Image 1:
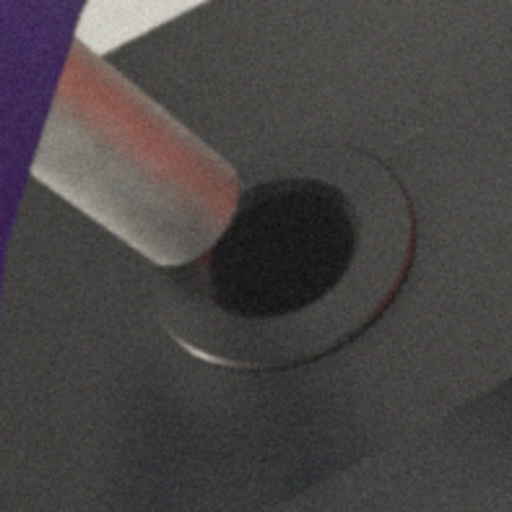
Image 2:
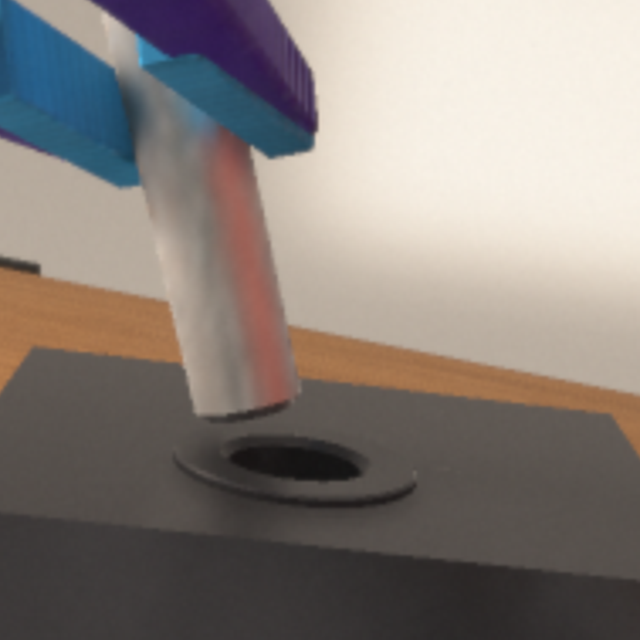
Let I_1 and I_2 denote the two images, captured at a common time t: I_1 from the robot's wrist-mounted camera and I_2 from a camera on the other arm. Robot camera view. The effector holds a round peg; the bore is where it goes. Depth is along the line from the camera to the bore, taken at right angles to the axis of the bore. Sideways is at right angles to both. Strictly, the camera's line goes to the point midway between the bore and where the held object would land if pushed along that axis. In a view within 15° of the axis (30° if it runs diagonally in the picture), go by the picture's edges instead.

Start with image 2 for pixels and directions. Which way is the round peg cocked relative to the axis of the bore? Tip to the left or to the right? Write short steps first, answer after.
Tip at [250, 412]
30 mm back along its center line: [198, 176]
If it were straight, that would be at [272, 175]
The difference has a component of 74.2 px to the left
At about 8.08 px/mm, that's 74.2 / 8.08 = 9.2 mm
Its tail end leans asin(9.2 / 30) = 18° that way, so its tip points to the right
Answer: Right
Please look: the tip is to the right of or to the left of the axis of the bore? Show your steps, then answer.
Tip at [250, 412], bore at [296, 457]
Gap along the axis ≈ 3.4 mm
Pushed straight in, it lands at [248, 437]
Its miss has a component of 49.7 px to the left
Scale that way ≈ 7.6 px/mm
Offset = 49.7 / 7.6 = 6.5 mm
Answer: Left
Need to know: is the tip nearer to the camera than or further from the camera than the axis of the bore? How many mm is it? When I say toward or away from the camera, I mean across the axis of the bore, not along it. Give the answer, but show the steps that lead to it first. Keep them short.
Image 2: tip at [250, 412], bore at [296, 457]
Image 1: tip at [198, 216], bore at [277, 245]
Let g be the gap along the axis, d the offset away from image 2's camera, and s the offset to the right in image 2
s ≈ -6.5 mm
In image 2 it looks 5.1 mm out along the axis: 0.96 g + 0.28 d = 5.1
In image 1 it looks 7.3 mm out along the axis: 0.66 g + 0.75 d - 0.01 s = 7.3
Solving: g = 3.4 mm, d = 6.7 mm
Answer: 6.7 mm further
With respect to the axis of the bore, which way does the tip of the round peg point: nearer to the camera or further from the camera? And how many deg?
5° nearer
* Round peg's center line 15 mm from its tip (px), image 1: [110, 149]
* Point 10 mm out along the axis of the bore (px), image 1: [247, 192]
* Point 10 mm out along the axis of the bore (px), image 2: [304, 381]
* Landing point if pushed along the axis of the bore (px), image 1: [208, 234]
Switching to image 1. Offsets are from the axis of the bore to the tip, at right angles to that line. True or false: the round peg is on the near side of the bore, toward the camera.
False
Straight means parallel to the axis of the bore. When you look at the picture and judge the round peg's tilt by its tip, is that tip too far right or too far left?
The tip is too far right.
